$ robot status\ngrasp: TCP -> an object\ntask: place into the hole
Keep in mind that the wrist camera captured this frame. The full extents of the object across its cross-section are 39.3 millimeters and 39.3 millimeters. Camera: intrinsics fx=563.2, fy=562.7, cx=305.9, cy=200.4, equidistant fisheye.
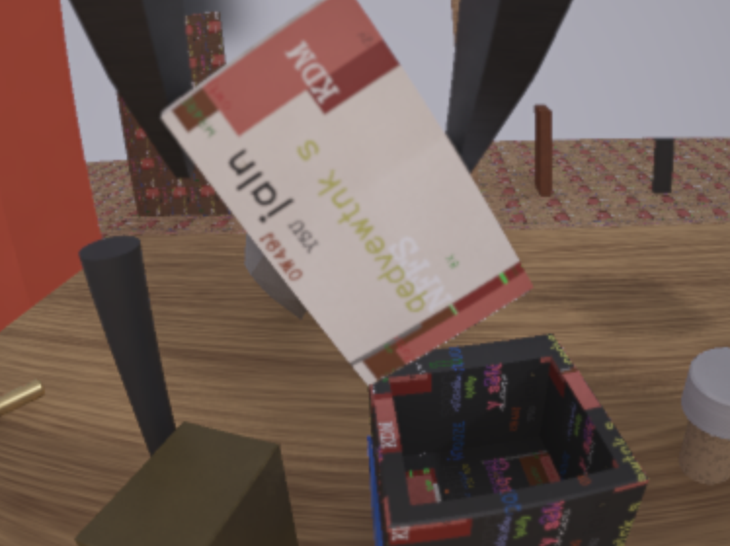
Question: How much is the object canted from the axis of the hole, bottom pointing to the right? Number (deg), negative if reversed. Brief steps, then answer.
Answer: Bottom at [434, 296]
50 mm back along its center line: [312, 118]
If it were straight, that would be at [426, 78]
The difference has a component of 112.2 px to the left
At about 4.79 px/mm, that's 112.2 / 4.79 = 23.4 mm
Its tail end leans asin(23.4 / 50) = 28° that way, so its bottom points to the right
=> 28

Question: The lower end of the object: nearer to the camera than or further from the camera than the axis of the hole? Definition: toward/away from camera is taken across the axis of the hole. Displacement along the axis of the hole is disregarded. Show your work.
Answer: Bottom at [434, 296], hole at [494, 420]
Gap along the axis ≈ 28.5 mm
Pushed straight in, it lands at [434, 394]
Its miss has a component of 25.7 px further from the camera
Scale that way ≈ 2.5 px/mm
Offset = 25.7 / 2.5 = 10.3 mm
=> Further

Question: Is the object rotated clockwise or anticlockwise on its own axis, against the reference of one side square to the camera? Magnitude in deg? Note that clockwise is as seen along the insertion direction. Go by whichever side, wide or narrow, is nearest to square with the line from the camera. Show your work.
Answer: Across its bottom, its midline runs from [366, 337] to [504, 253]
Square to the camera, that would run from [367, 341] to [501, 250]
So it's rolled about 6° clockwise
=> 6° clockwise

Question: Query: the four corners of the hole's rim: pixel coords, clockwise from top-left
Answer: [388, 377], [551, 356], [619, 467], [410, 505]

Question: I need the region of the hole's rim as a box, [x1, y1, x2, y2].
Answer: [388, 356, 619, 505]

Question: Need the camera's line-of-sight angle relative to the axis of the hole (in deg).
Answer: 50

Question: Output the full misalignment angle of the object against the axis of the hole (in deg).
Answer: 29
